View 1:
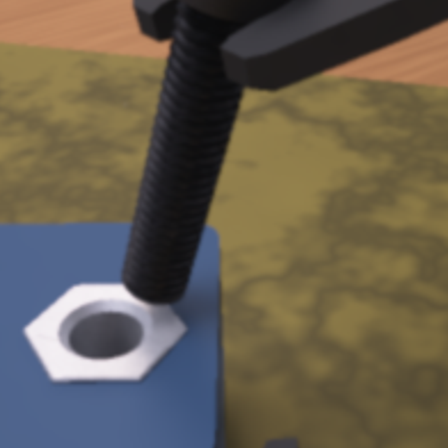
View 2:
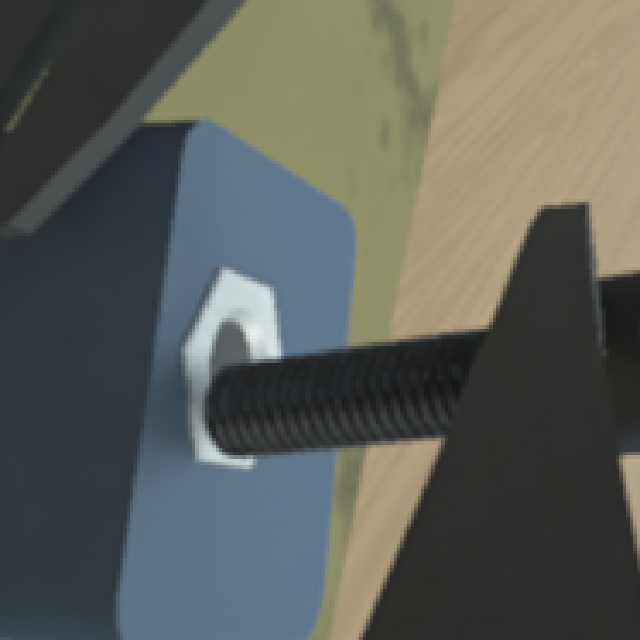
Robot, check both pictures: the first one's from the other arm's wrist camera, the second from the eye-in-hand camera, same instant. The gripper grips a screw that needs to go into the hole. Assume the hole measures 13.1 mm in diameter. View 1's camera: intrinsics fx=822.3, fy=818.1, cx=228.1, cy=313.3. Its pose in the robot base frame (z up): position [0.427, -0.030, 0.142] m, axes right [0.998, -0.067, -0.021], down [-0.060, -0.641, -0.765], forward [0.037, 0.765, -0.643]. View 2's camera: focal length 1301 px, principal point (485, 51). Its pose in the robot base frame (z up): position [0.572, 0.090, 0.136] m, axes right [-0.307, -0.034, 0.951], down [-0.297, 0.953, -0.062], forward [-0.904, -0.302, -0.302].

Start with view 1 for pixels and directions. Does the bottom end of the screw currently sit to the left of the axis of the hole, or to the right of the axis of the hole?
right
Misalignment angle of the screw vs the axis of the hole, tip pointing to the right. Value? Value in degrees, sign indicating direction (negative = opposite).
-14.1
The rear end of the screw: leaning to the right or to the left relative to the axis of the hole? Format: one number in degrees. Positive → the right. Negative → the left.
14.1
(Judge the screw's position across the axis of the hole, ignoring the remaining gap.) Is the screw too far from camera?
Yes
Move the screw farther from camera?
No
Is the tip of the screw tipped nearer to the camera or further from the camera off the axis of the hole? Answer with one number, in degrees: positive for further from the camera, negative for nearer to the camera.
7.3
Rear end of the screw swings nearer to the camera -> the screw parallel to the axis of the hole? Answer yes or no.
no
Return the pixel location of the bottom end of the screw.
(153, 283)
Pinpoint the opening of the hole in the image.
(105, 328)
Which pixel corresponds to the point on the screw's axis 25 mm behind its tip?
(182, 168)
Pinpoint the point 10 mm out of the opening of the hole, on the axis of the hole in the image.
(98, 282)
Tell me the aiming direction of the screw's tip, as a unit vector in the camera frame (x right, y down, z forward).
[-0.24, 0.69, 0.68]
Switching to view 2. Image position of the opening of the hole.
(238, 368)
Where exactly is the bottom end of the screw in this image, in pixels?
(233, 411)
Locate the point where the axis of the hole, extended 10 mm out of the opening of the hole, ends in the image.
(306, 369)
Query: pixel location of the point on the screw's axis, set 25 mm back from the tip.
(392, 391)
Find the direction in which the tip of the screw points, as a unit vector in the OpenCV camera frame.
[-0.84, 0.23, 0.49]
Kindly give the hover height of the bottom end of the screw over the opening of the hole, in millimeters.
4.6 mm
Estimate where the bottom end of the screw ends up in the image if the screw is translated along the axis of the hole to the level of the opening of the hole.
(201, 410)
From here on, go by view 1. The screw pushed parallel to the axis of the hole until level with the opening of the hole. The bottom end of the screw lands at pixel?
(155, 303)
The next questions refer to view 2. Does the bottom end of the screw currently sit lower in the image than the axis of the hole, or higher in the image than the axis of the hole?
lower
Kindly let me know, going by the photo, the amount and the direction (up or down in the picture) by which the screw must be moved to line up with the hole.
Up, 5.4 mm
